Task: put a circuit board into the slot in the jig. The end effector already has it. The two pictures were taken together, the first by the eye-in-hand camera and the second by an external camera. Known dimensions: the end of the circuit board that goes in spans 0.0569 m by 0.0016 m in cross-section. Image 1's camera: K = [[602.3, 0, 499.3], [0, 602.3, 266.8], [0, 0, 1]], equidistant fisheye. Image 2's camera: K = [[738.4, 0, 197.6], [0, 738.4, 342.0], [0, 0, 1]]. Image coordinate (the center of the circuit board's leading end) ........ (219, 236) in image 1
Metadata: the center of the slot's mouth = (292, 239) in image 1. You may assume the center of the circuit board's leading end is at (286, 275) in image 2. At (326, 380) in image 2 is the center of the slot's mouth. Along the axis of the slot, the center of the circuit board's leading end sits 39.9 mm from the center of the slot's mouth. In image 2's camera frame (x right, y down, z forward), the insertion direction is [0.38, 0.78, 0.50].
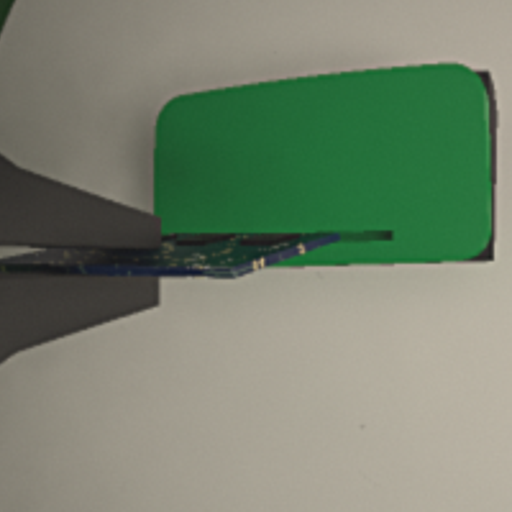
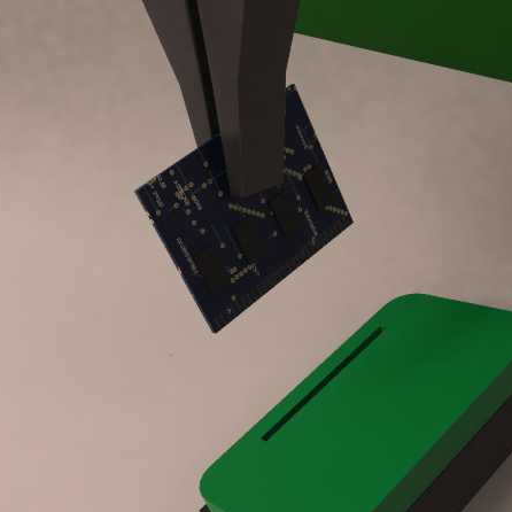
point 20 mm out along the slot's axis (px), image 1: (260, 238)
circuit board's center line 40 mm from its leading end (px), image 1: (99, 265)
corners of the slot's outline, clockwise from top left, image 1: (205, 238), (392, 229), (393, 240), (205, 248)
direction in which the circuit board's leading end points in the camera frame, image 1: [0.07, -0.16, 0.98]
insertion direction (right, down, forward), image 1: [0.08, -0.03, 1.00]
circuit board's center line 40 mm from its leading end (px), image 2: (225, 150)
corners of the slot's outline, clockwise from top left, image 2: (260, 438), (380, 326), (386, 327), (266, 441)
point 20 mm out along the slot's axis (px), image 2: (306, 330)
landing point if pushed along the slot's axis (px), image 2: (327, 380)
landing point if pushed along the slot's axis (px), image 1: (292, 238)

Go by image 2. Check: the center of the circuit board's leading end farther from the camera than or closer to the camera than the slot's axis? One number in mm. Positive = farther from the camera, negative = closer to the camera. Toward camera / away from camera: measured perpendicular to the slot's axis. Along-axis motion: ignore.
0

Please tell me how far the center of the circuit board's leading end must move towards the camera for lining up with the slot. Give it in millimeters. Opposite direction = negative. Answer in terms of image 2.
0

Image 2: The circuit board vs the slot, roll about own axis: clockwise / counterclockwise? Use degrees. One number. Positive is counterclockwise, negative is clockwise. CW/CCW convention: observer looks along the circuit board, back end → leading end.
-2

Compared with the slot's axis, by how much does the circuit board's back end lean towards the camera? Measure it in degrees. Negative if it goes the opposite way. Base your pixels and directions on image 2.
-6

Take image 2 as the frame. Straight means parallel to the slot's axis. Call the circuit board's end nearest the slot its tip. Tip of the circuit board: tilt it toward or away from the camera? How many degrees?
Away, 6°

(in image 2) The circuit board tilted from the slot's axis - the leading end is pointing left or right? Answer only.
right

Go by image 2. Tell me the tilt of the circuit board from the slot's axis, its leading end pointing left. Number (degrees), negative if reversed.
-4
